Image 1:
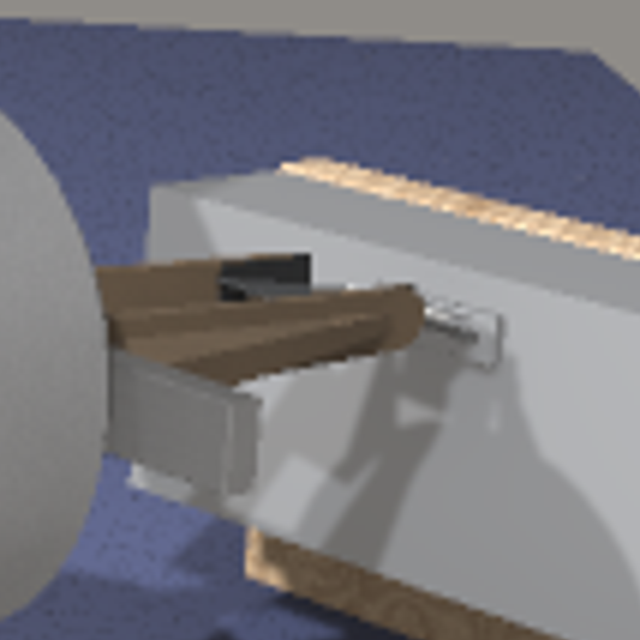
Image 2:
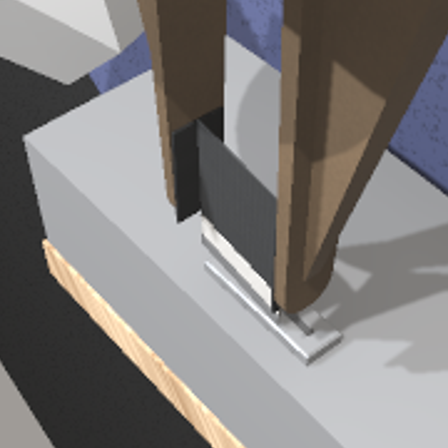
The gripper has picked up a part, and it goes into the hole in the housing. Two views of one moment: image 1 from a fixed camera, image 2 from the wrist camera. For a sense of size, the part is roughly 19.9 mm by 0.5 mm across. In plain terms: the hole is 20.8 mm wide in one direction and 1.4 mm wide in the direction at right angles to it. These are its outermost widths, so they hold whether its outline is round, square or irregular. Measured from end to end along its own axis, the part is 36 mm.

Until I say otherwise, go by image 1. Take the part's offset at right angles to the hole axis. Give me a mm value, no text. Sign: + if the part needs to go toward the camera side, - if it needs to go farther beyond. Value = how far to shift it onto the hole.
-5
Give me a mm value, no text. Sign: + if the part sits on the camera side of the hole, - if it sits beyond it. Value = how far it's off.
5
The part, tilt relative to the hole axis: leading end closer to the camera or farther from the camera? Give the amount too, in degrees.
8 deg closer
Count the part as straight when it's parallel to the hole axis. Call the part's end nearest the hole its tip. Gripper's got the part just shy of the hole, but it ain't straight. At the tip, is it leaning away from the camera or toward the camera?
Toward
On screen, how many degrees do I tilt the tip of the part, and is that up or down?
10°, up
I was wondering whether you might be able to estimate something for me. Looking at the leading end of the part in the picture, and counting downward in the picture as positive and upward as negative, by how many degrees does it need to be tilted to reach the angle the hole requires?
-10°
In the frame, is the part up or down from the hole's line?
It's up from the line in the frame.
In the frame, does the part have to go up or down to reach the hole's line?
It has to go down in the frame.
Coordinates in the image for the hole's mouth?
(428, 324)
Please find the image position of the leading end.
(432, 306)
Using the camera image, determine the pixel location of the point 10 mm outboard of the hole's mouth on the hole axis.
(386, 331)
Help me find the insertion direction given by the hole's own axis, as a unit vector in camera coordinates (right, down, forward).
[0.75, -0.20, 0.63]
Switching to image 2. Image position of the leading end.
(240, 283)
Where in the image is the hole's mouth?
(271, 295)
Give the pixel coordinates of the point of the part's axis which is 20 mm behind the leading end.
(242, 224)
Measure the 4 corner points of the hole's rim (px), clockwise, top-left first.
(229, 262), (235, 258), (315, 330), (308, 335)
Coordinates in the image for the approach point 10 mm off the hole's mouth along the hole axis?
(272, 257)
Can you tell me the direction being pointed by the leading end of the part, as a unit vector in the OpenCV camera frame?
[0.00, 0.32, 0.95]
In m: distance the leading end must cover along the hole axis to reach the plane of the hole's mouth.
0.003 m
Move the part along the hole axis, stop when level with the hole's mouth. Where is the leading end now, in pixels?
(240, 295)
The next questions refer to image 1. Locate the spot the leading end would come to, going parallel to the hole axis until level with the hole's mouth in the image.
(446, 303)
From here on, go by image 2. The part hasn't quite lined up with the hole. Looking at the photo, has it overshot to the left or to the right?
It has overshot to the left.
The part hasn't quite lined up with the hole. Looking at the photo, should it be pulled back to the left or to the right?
It should be pulled back to the right.
